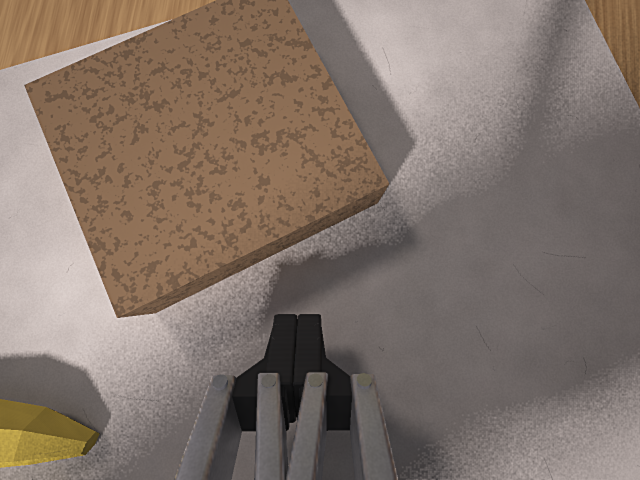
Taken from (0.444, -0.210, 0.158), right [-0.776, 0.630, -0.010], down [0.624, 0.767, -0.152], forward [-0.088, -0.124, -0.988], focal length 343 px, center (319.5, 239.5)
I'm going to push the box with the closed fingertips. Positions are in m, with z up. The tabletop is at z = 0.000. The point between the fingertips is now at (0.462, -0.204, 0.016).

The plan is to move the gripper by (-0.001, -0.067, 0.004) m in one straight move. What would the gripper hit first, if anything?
The box

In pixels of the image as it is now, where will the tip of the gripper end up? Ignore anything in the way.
(199, 203)

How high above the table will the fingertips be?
0.020 m

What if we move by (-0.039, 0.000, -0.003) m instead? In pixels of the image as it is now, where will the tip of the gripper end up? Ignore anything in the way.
(372, 272)
